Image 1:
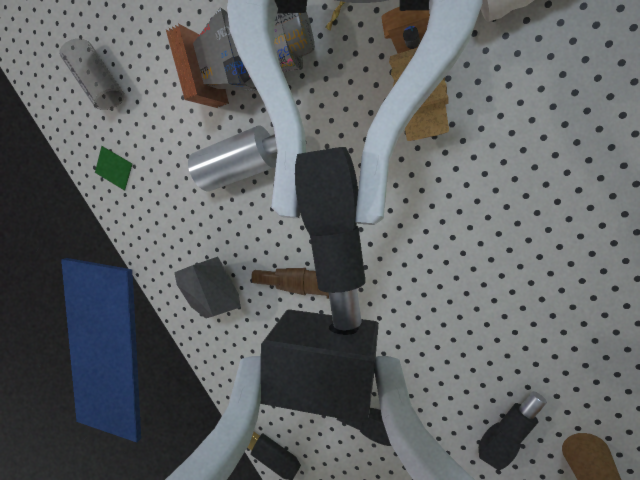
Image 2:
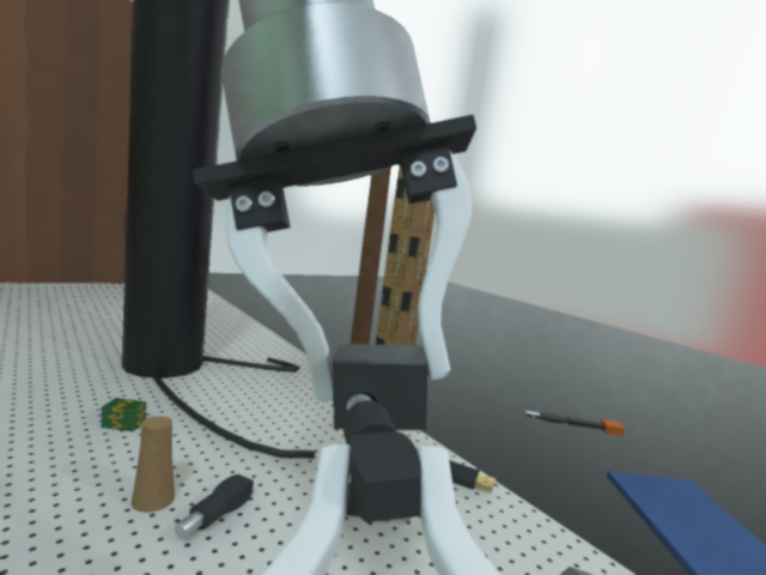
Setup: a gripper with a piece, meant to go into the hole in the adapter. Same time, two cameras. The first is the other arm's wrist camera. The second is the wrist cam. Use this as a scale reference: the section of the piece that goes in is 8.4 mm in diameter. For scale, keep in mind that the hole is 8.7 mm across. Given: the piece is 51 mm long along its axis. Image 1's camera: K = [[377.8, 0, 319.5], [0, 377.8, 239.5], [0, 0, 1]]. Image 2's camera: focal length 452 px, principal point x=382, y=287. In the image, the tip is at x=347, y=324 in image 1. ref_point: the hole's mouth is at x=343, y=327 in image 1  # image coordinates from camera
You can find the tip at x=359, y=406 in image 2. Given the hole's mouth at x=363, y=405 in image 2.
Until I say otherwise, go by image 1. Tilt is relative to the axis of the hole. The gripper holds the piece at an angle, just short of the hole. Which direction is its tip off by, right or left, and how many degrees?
Right, 12 degrees
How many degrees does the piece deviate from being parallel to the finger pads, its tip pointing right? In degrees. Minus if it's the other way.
12
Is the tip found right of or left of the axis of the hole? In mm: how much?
right, 1 mm
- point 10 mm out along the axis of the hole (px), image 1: x=345, y=296
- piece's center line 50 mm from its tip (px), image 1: x=322, y=152
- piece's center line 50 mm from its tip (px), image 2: x=393, y=498
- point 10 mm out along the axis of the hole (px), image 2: x=362, y=419
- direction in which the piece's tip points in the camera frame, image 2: [-0.19, -0.13, 0.97]
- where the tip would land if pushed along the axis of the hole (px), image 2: x=360, y=404
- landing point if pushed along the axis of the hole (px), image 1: x=347, y=328
